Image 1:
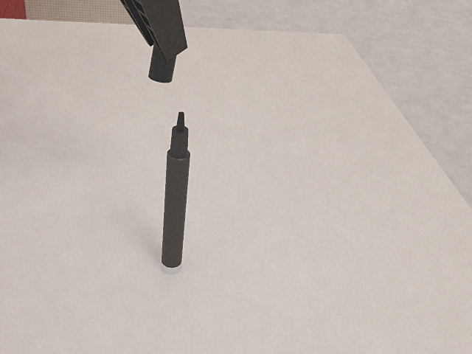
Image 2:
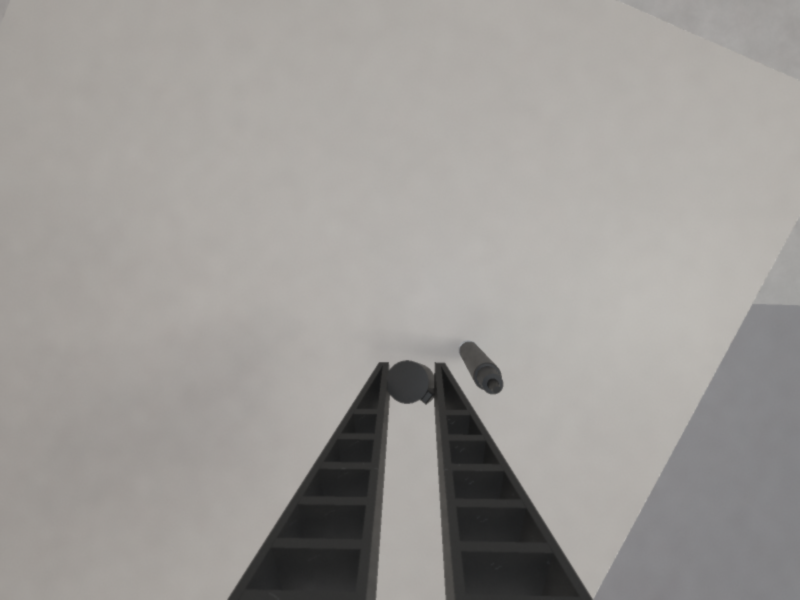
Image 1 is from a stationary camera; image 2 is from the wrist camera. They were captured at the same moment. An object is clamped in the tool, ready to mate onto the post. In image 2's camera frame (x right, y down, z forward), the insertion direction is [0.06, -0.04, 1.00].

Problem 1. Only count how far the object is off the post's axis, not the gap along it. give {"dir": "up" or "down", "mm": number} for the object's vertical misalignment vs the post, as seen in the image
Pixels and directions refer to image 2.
{"dir": "up", "mm": 4.2}
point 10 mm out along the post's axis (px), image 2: [501, 395]
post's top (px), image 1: [181, 113]
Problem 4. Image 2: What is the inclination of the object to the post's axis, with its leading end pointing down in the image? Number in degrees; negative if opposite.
11
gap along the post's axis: 0.0046 m
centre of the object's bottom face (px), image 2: [417, 381]
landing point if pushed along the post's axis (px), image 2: [418, 378]
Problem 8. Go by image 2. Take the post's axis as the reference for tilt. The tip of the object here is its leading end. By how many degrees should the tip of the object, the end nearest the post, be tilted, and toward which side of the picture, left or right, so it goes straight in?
5° to the left
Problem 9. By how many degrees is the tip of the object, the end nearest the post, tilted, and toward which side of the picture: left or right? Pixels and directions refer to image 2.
5° to the right
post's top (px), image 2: [496, 389]
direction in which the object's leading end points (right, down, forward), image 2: [0.14, 0.16, 0.98]
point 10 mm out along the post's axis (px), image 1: [182, 97]
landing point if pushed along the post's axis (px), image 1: [159, 85]
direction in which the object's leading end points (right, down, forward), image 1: [-0.23, 0.88, 0.43]
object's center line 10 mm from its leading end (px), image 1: [162, 62]
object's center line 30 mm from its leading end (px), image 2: [408, 381]
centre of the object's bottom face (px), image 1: [160, 78]
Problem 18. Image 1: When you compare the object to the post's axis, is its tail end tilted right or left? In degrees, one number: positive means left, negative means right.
-7
